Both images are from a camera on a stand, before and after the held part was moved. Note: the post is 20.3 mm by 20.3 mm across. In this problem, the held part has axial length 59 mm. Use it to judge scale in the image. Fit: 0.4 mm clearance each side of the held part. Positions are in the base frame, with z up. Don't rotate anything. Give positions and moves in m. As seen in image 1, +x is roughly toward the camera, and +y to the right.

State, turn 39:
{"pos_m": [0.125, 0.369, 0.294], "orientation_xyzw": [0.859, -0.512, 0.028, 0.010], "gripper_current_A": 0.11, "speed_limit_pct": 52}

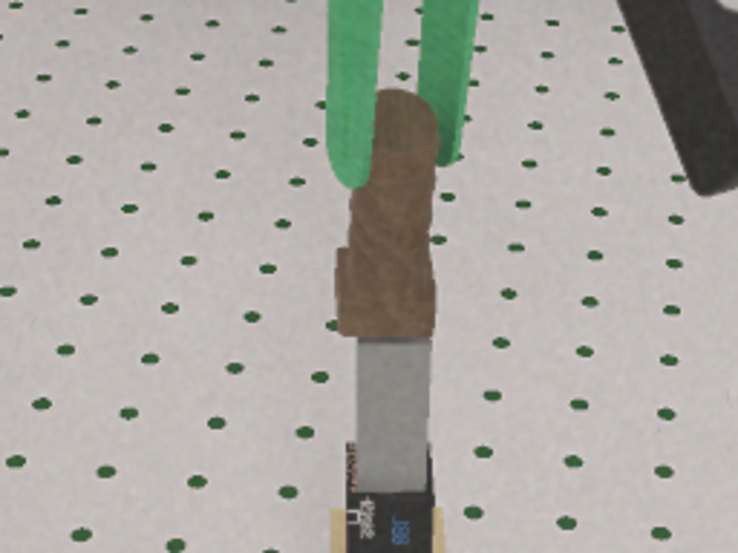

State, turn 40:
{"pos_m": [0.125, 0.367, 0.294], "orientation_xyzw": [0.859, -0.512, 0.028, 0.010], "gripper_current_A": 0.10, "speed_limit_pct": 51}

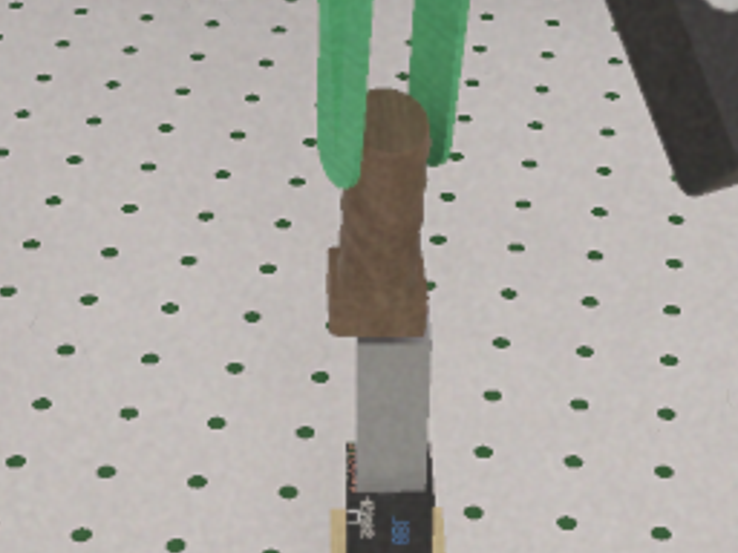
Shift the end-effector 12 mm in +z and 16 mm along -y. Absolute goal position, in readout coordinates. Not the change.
[0.125, 0.351, 0.306]
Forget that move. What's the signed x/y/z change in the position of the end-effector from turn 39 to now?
[0.000, -0.002, 0.000]
